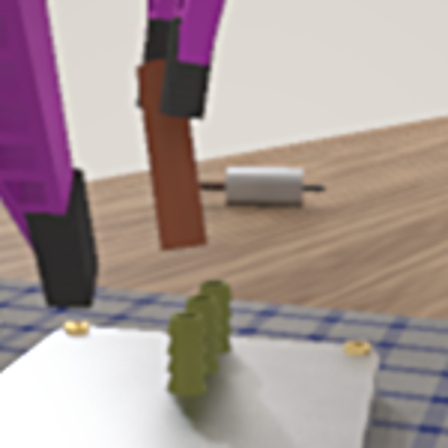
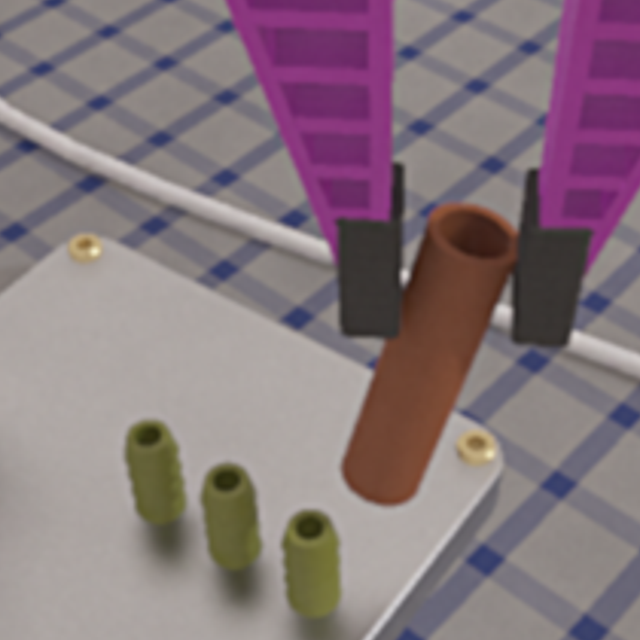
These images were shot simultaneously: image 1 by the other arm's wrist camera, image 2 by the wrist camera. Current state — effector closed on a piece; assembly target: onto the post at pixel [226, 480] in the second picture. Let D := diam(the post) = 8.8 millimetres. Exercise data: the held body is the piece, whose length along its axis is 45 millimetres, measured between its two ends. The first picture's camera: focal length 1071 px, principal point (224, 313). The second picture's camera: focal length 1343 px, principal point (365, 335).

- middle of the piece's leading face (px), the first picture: (184, 248)
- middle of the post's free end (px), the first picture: (201, 298)
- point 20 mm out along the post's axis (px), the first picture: (202, 211)
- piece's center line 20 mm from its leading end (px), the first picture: (173, 168)
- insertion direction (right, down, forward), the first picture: [-0.01, 0.96, 0.26]
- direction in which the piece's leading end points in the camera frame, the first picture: [0.13, 0.99, 0.05]
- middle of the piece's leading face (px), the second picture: (380, 475)
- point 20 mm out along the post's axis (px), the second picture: (214, 391)
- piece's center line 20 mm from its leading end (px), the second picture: (417, 379)
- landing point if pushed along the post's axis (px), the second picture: (380, 504)
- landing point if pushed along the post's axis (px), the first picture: (184, 275)

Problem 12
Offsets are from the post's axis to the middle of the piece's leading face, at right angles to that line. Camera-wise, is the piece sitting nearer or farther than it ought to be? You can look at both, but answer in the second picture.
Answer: nearer

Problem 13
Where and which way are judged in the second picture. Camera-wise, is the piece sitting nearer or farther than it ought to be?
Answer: nearer

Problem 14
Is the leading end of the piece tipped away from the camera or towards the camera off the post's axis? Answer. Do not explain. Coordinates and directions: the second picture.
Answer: towards

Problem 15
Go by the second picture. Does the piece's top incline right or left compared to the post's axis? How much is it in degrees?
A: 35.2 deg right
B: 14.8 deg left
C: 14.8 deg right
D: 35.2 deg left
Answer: C

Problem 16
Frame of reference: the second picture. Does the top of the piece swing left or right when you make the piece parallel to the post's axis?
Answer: left

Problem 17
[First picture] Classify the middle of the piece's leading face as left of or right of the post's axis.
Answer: left
